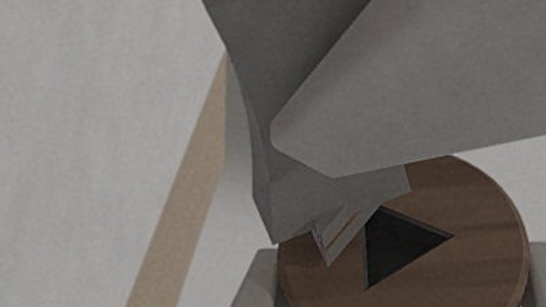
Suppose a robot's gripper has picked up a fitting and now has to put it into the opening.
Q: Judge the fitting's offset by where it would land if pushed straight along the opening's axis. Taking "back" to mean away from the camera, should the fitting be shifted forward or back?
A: forward

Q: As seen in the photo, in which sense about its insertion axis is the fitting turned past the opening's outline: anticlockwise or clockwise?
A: anticlockwise

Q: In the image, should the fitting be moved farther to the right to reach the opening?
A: Yes

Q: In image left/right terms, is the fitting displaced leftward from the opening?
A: Yes

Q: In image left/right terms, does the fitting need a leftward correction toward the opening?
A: No
